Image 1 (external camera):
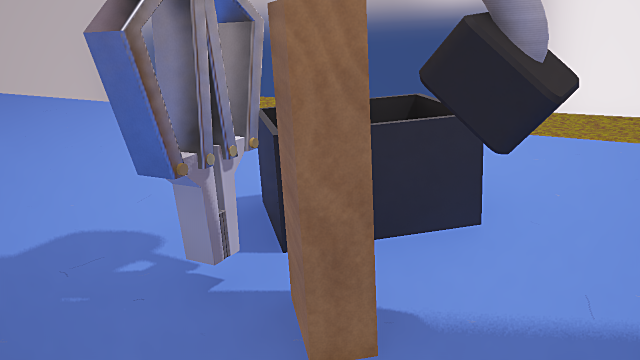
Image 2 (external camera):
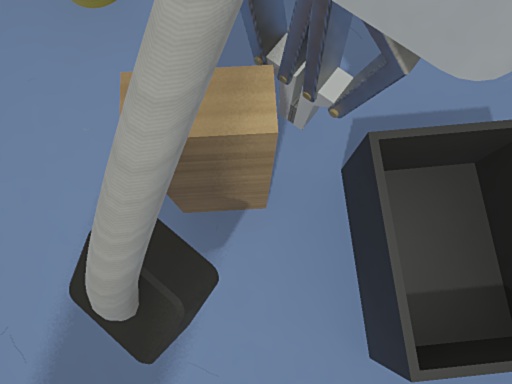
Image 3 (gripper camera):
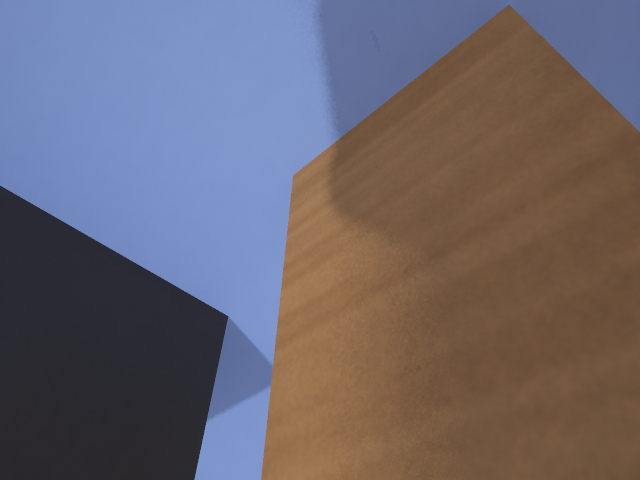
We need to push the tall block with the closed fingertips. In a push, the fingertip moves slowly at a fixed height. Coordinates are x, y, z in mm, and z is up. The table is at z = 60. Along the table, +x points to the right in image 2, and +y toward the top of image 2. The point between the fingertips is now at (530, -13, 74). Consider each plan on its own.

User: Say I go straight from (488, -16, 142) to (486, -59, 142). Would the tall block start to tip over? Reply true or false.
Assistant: true

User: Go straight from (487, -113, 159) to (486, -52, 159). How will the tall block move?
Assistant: It starts to tip over.

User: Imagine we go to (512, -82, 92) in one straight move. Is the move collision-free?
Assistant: No.
